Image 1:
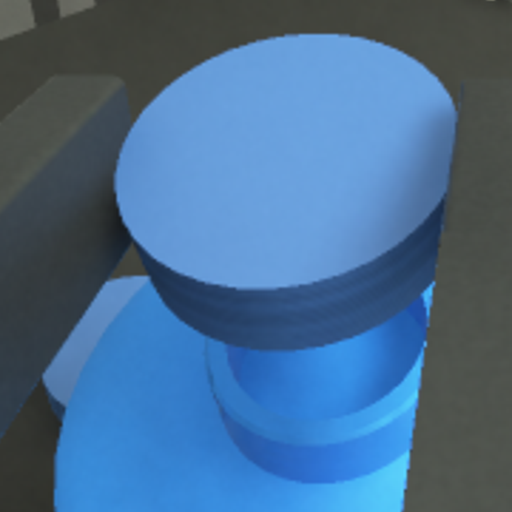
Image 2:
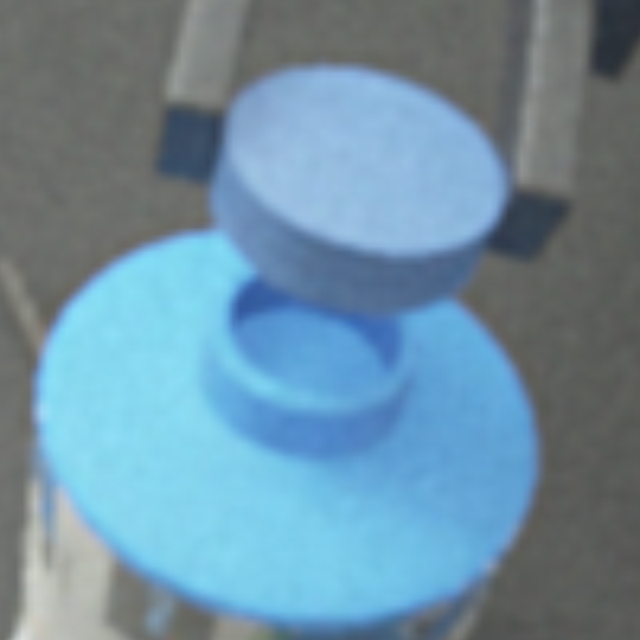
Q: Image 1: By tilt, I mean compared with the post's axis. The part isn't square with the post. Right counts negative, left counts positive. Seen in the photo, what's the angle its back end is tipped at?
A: 2°

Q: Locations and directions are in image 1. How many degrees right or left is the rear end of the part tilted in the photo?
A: 2° left.

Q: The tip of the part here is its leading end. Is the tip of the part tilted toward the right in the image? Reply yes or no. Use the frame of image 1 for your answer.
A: yes

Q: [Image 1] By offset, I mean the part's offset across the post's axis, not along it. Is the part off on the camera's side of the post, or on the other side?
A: the other side

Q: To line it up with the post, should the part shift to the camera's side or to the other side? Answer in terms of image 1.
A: the camera's side
